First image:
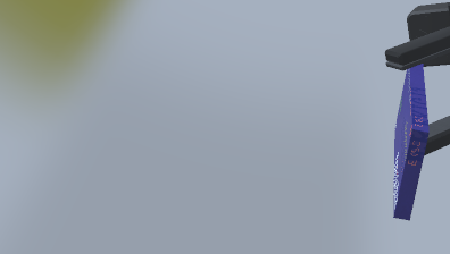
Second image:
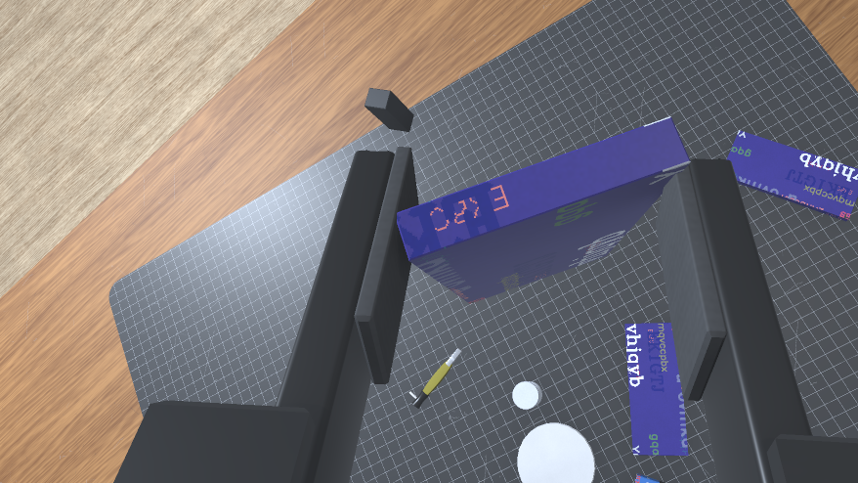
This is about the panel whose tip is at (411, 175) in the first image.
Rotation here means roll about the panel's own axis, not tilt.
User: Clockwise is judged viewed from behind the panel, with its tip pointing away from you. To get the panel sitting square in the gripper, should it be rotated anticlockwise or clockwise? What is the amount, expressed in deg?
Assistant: clockwise, 22 degrees
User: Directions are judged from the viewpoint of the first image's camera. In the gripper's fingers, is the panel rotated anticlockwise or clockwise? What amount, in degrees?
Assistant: clockwise, 22 degrees
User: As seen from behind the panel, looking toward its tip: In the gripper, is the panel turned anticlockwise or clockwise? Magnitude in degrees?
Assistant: anticlockwise, 22 degrees
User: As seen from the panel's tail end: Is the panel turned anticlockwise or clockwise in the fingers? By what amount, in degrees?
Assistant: anticlockwise, 22 degrees
